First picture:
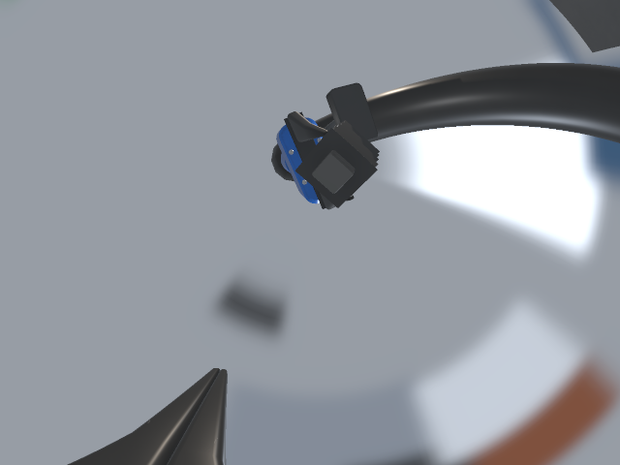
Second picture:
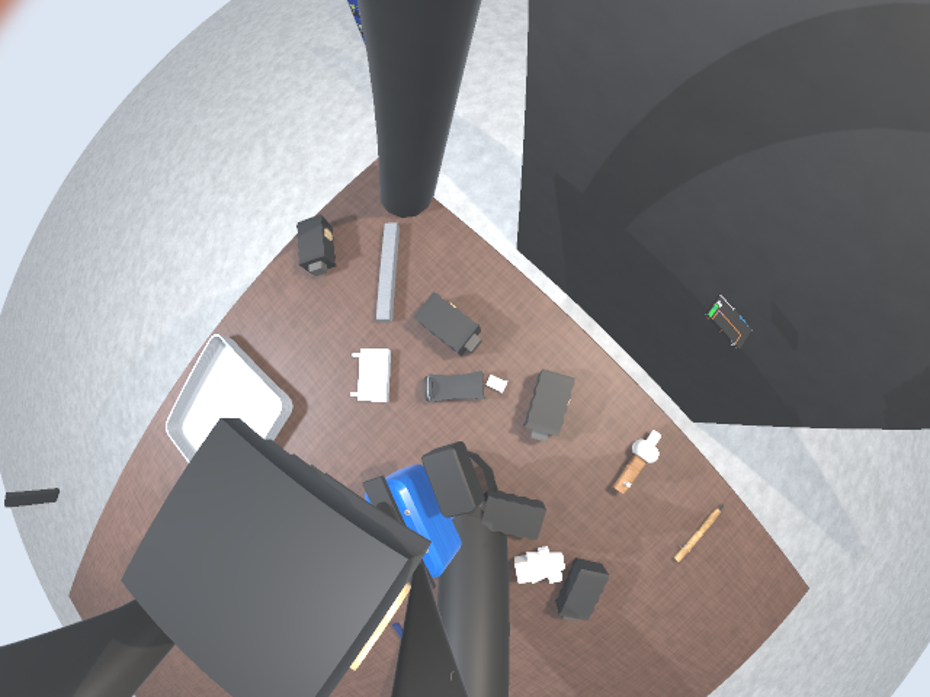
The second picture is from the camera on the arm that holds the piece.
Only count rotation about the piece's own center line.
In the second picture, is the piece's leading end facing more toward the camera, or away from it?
Away
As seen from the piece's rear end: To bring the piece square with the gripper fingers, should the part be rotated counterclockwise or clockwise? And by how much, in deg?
28° counterclockwise
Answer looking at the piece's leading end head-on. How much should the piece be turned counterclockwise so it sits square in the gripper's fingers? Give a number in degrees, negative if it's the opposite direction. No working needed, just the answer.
-28
